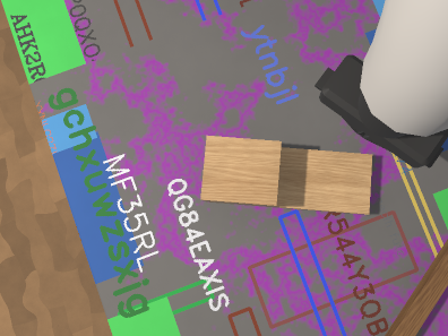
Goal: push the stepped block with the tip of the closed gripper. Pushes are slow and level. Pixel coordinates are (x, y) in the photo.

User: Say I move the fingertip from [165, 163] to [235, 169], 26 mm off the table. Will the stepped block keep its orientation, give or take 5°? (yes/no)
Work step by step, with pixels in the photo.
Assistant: In the photo, it goes mostly right.
The center of mass is at [267, 175].
The push's line passes through the center of mass.
Pushing right, through the center of mass, slides it with almost no turn.
Answer: yes
